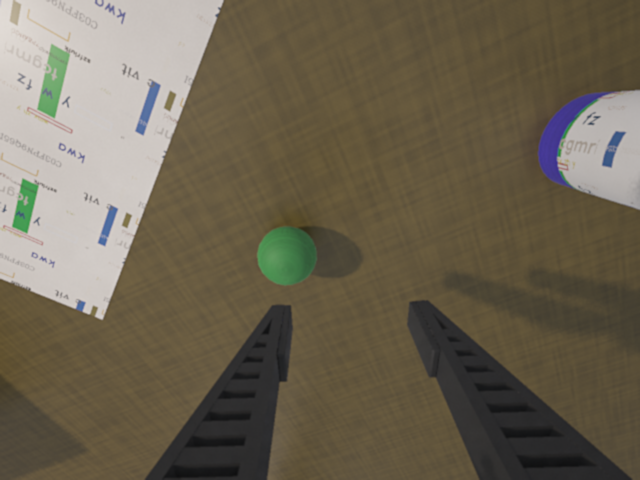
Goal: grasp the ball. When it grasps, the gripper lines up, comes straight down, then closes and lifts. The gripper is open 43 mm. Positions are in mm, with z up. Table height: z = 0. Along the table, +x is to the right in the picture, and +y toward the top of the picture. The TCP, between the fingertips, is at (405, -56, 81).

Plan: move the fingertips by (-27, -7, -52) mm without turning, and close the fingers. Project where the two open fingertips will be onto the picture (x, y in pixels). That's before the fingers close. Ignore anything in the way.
(248, 268) and (329, 265)

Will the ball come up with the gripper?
No.
